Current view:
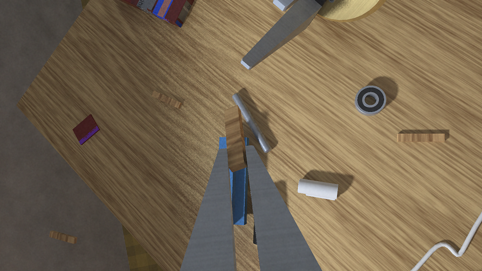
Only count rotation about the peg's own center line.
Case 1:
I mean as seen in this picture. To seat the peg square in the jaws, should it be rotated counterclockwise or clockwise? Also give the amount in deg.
clockwise, 20°

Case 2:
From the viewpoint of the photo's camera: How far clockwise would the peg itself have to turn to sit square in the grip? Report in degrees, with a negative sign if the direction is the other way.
20

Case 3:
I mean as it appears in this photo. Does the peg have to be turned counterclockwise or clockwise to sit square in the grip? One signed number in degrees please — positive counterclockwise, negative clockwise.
-20
